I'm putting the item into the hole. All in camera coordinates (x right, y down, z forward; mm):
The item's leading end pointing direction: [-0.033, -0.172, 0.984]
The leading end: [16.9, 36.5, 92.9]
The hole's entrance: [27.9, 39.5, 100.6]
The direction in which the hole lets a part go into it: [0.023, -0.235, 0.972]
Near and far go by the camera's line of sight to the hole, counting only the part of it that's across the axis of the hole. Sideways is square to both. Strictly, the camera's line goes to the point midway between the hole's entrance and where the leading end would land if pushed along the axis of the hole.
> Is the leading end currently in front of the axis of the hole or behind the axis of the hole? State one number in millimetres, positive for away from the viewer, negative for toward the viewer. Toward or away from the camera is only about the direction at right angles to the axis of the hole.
-8
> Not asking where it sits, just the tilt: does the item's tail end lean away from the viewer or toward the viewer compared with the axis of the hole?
toward
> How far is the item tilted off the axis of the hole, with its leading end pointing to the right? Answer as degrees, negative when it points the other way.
-4.2
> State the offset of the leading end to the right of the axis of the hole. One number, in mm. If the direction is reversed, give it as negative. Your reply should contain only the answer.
-9
